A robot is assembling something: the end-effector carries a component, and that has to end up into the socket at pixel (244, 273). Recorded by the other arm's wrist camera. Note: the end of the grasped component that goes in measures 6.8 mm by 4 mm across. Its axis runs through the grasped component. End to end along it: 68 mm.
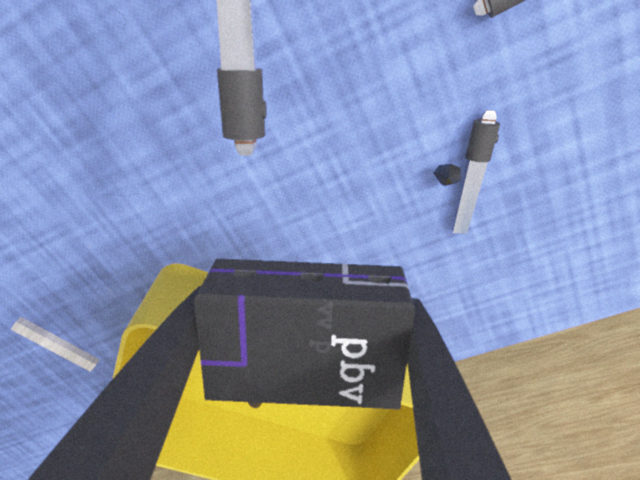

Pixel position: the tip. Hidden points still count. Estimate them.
[245, 154]

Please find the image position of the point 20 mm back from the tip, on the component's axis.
[240, 85]

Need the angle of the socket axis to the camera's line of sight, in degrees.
61

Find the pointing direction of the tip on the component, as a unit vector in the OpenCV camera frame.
[-0.01, 0.89, 0.45]

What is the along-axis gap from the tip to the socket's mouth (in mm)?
35.8

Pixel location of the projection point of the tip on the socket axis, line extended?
[239, 163]

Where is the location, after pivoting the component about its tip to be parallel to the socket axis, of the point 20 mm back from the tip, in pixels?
[242, 85]

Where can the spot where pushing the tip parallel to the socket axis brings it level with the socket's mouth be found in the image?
[249, 258]

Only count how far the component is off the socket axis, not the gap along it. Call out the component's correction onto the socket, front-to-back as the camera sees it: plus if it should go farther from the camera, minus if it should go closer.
-10.4 mm

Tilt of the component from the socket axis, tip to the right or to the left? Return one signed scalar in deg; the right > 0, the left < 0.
+1

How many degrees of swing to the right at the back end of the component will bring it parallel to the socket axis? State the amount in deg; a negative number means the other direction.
+1

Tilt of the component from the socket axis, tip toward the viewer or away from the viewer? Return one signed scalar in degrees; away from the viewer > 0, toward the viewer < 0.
+2

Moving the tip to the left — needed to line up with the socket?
yes

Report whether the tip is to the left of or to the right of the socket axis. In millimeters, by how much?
1.8 mm right
